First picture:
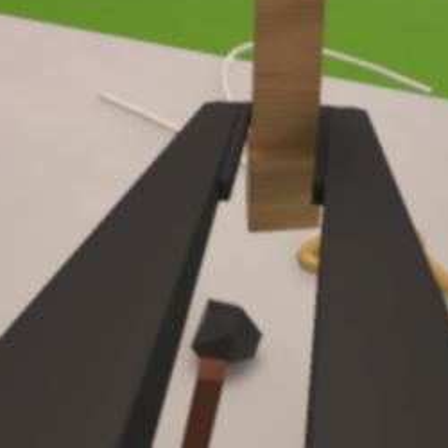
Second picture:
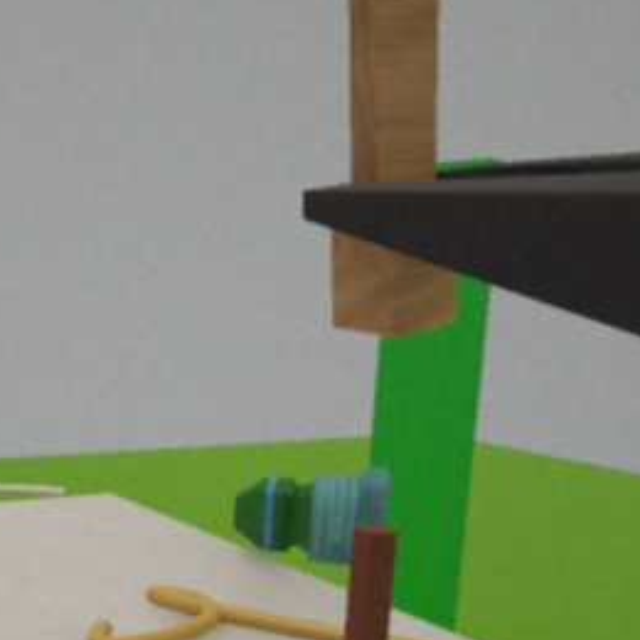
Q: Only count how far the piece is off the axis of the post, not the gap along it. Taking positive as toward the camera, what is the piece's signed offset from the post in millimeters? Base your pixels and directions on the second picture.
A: -10 mm
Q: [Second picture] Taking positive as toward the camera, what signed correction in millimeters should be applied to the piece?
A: +10 mm
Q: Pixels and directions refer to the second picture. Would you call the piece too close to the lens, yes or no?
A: No
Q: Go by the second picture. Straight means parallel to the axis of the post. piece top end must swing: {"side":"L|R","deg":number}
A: {"side":"R","deg":4.6}
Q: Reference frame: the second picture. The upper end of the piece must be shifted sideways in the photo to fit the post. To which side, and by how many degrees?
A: Right, 4.6°
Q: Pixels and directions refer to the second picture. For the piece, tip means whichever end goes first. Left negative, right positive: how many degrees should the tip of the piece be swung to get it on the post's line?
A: -4.6°
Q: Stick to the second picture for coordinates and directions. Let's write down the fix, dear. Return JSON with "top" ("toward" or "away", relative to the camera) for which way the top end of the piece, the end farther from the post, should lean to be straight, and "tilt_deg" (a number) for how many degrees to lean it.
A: {"top": "away", "tilt_deg": 10.2}
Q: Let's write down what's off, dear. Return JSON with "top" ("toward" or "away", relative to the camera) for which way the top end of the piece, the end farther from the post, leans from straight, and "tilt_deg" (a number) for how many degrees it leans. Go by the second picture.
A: {"top": "toward", "tilt_deg": 10.2}
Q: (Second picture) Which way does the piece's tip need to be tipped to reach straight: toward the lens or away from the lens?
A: Toward the lens, by 10.2°.
